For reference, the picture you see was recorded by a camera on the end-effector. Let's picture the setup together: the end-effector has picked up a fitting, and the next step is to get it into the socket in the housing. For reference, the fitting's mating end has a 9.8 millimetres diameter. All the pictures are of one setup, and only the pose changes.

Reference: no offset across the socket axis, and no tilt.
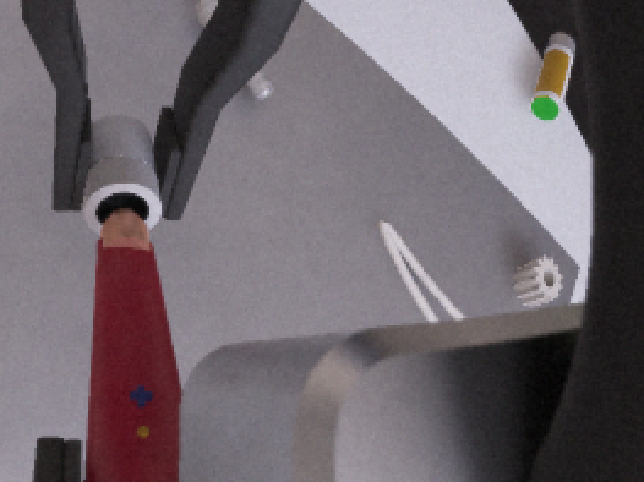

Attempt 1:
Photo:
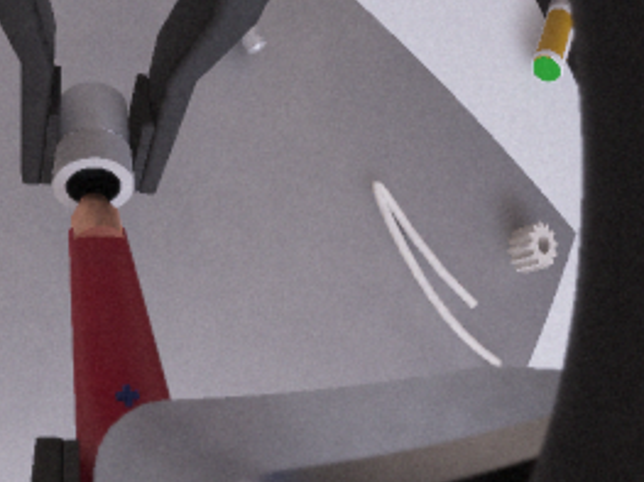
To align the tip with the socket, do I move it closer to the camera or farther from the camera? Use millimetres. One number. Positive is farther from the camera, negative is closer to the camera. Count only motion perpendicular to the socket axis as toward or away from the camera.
-2.7
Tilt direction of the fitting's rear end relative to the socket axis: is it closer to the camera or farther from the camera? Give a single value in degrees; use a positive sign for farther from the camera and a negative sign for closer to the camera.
0
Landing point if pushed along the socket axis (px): (92, 195)
